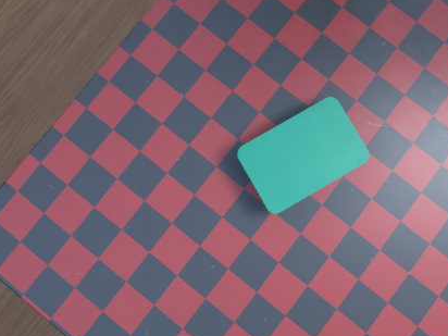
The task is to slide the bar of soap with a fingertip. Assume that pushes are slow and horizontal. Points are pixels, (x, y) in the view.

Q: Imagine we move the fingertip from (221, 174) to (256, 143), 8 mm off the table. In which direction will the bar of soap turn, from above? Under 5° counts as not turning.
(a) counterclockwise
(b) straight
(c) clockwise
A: c
